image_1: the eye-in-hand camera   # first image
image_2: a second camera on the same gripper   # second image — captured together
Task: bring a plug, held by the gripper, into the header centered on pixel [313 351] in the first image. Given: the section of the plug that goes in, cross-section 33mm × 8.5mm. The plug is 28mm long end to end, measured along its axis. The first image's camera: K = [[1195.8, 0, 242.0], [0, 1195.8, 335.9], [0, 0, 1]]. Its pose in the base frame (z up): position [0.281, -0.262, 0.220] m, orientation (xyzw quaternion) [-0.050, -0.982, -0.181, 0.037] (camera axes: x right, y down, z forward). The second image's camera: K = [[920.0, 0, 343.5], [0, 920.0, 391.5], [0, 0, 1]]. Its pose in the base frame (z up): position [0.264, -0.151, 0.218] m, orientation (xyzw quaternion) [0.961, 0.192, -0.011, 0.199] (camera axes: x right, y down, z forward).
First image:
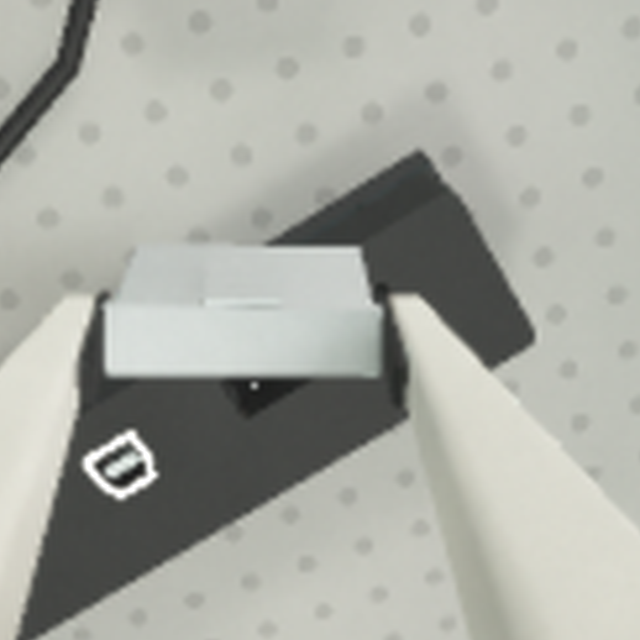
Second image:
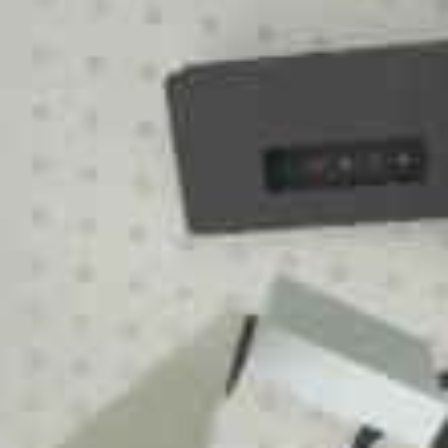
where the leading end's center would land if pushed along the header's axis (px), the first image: (233, 228)
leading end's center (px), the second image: (344, 326)
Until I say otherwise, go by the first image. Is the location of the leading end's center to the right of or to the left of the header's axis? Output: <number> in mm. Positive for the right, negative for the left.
-5.6
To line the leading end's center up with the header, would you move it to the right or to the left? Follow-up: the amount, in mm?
right, 5.6 mm
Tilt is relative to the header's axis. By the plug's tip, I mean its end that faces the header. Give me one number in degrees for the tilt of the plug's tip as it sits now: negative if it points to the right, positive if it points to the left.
-6°
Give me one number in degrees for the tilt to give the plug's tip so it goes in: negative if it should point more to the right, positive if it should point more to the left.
+6°
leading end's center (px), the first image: (246, 272)
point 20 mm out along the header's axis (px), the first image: (331, 397)
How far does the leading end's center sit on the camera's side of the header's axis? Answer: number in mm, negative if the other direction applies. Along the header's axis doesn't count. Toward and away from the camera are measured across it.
25.9
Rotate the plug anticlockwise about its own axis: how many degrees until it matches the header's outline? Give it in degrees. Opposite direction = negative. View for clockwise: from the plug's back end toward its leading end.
32
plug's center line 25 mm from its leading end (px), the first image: (242, 333)
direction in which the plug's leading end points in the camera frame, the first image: [0.02, -0.36, 0.93]
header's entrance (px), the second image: (344, 165)
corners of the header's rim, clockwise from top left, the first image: (217, 381), (383, 280), (409, 322), (244, 421)
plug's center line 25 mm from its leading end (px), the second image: (346, 379)
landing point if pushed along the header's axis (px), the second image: (355, 290)
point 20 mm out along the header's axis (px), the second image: (334, 181)
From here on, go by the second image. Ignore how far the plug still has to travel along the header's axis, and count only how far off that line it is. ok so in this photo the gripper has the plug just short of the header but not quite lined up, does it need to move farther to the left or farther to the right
farther to the left
